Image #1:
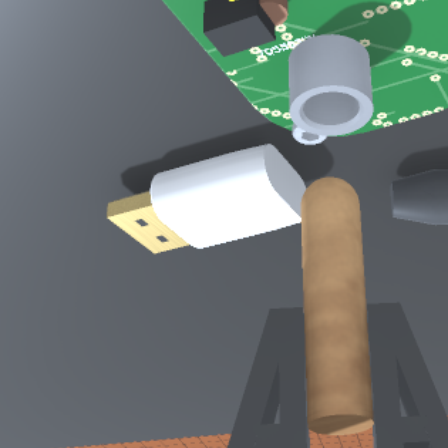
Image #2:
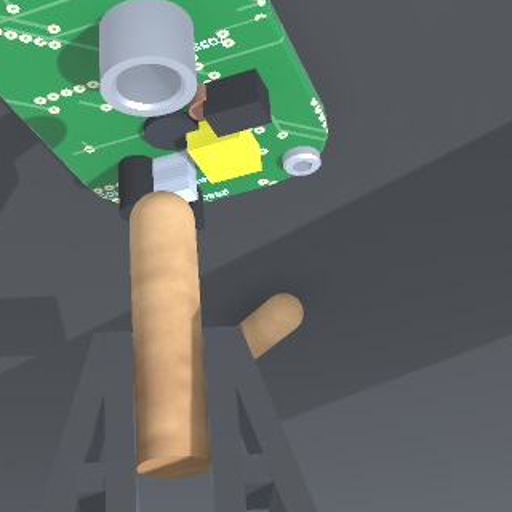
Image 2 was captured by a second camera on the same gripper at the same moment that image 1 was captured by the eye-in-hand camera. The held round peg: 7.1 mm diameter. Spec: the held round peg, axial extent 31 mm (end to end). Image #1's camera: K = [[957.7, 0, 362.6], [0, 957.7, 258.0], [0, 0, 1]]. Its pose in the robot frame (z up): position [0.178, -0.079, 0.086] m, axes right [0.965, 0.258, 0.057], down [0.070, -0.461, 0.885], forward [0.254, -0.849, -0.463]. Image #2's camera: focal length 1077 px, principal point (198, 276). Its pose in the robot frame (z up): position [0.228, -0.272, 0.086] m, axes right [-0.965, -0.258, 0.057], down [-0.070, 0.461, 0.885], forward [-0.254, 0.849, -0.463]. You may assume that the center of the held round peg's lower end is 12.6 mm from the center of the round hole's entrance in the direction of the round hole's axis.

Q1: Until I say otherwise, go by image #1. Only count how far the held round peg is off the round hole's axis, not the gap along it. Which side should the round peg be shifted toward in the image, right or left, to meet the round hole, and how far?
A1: Right, 0.8 mm
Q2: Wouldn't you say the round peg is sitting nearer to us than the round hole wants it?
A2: Yes
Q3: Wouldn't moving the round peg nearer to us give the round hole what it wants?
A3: No
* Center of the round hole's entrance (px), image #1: (331, 111)
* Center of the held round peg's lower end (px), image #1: (329, 181)
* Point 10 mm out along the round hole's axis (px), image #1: (334, 176)
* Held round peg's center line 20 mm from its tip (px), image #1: (336, 332)
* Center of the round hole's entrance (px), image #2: (148, 87)
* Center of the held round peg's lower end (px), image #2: (160, 195)
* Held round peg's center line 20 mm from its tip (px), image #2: (168, 364)
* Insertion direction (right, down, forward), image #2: [-0.06, -0.88, 0.46]
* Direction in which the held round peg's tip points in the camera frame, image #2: [-0.06, -0.88, 0.46]
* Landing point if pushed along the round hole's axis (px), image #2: (156, 102)
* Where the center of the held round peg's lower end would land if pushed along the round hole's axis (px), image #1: (325, 98)
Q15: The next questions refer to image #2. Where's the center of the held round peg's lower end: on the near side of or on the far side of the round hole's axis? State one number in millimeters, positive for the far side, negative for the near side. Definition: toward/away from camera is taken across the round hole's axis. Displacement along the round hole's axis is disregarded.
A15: +2.9
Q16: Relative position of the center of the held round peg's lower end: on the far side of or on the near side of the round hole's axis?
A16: Far side
